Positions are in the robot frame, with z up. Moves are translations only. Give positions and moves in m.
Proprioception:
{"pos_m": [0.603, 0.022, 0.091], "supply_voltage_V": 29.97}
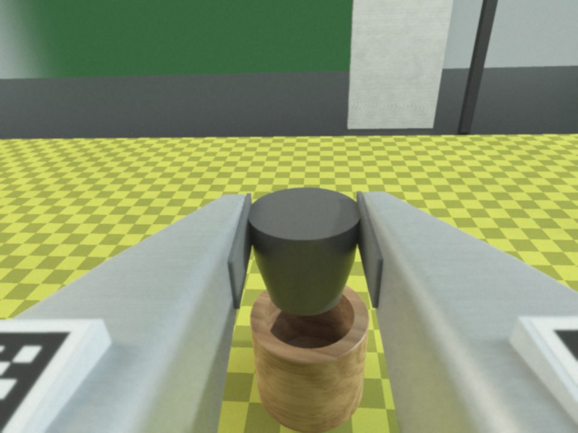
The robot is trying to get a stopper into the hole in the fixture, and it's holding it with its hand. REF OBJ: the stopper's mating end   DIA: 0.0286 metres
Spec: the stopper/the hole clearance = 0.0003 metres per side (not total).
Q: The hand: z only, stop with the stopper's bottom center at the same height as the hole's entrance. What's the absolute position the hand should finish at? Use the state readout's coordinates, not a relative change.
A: [0.603, 0.022, 0.079]
